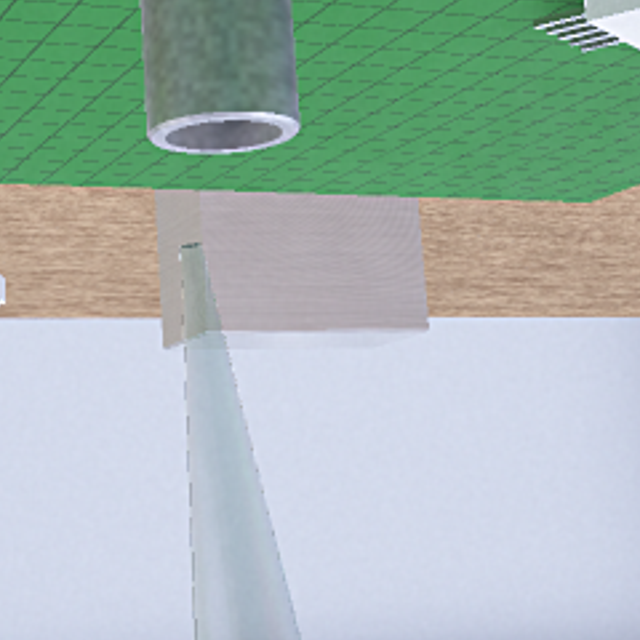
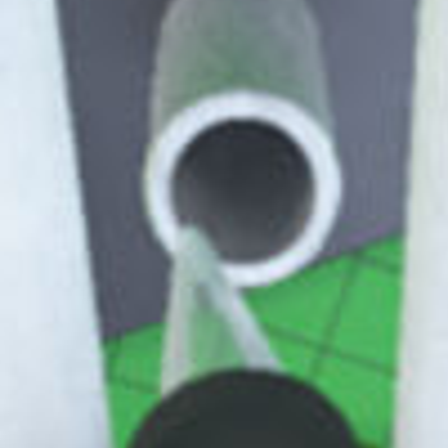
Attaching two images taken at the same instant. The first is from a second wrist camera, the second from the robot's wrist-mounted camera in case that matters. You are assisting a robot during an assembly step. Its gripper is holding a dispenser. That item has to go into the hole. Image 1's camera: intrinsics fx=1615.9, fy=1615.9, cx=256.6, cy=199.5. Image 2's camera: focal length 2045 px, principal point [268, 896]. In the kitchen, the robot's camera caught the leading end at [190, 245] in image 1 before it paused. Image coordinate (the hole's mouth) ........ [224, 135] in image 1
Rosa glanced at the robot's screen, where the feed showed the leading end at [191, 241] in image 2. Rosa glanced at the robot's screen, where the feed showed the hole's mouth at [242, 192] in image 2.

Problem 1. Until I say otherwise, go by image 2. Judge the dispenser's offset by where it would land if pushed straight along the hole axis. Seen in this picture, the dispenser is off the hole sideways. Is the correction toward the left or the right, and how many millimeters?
Toward the right, 4.1 mm

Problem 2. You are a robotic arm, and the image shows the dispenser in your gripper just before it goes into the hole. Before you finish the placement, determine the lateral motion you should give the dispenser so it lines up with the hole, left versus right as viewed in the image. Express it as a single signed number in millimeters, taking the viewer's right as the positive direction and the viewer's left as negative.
+4.1 mm

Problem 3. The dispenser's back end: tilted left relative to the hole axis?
no
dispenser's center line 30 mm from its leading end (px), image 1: [232, 540]
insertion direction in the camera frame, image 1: [-0.06, -0.98, 0.21]
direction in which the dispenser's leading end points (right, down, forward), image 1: [-0.15, -0.97, 0.19]
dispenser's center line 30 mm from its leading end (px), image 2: [224, 396]
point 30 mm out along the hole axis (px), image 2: [246, 327]
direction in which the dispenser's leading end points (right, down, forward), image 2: [-0.10, -0.60, 0.80]
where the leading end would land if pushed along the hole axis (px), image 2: [192, 194]
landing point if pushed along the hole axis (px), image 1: [184, 137]

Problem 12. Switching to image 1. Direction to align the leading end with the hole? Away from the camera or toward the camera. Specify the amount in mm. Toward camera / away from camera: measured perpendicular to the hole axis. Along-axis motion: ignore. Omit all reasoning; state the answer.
away, 0.1 mm

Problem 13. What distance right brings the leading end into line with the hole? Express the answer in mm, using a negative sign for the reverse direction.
+4.1

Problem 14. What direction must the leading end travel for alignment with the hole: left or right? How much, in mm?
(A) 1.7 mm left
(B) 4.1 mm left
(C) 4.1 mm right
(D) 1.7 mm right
C

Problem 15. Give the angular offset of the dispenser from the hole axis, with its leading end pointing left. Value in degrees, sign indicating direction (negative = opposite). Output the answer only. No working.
+5
